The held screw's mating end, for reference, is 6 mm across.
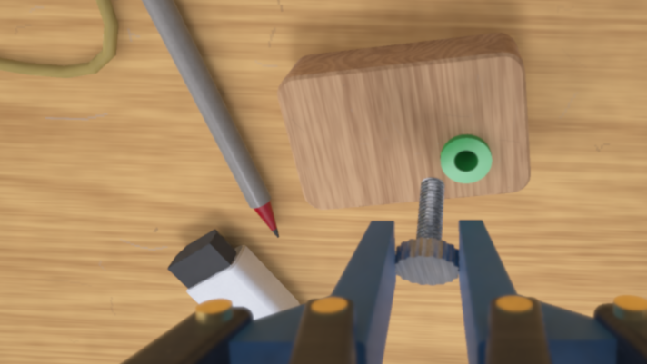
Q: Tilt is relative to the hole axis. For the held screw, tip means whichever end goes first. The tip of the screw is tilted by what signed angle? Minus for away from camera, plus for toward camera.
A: +25°
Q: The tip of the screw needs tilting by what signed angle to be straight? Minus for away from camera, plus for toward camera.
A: -25°
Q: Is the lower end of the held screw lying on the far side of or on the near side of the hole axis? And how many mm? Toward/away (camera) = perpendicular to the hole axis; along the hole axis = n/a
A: 0.1 mm to the far side
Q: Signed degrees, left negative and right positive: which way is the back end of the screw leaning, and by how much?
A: -2°
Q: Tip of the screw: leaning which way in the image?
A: Right
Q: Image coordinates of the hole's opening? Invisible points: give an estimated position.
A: (466, 161)
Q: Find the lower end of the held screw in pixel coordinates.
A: (432, 183)
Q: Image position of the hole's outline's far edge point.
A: (465, 171)
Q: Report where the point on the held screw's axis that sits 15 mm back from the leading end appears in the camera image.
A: (428, 238)
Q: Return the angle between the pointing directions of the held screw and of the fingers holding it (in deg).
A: 43
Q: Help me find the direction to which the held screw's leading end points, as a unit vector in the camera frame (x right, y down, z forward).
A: [0.07, -0.79, 0.61]
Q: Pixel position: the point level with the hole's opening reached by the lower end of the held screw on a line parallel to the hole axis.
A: (433, 161)
